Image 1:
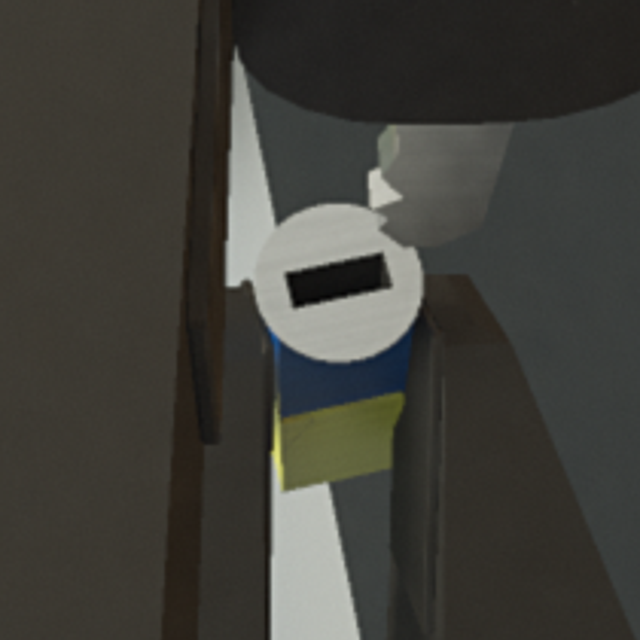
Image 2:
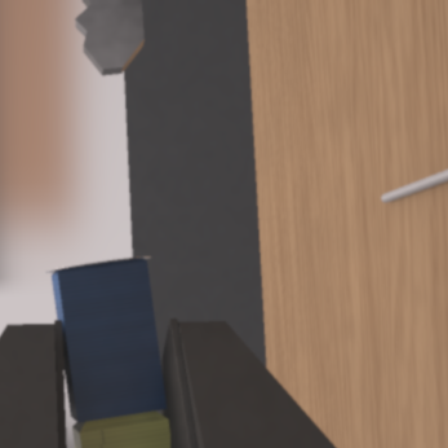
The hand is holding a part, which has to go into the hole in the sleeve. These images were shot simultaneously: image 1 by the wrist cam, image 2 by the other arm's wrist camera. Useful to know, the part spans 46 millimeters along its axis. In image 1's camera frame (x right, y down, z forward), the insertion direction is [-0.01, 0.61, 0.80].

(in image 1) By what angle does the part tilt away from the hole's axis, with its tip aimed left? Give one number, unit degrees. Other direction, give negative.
+3

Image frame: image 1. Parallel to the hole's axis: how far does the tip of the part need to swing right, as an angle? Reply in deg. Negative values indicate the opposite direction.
+3

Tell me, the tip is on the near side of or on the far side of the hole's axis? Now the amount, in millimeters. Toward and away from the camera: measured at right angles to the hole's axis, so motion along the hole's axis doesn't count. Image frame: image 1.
near side, 6 mm

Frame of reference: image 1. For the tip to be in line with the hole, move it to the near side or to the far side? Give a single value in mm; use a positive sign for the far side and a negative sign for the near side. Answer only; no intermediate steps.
+6

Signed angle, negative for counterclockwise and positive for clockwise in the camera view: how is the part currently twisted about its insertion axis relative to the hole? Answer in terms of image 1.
10°

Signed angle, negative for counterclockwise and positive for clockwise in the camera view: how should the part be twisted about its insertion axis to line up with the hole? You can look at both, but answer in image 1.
-10°

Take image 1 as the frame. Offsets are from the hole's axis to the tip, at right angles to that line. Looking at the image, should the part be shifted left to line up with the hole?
Yes

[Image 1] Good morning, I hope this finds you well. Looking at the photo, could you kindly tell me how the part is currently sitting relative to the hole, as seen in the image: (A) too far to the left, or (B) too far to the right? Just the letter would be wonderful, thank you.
B
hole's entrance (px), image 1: [338, 280]
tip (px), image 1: [417, 229]
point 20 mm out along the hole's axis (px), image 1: [343, 164]
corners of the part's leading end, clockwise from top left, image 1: [399, 212], [432, 211], [436, 247], [402, 247]
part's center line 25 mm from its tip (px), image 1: [464, 42]
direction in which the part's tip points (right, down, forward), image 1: [-0.06, 0.60, 0.80]
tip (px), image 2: [112, 71]
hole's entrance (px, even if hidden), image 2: [97, 265]
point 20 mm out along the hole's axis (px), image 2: [76, 110]
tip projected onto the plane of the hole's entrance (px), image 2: [137, 256]
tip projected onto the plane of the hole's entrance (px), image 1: [402, 354]
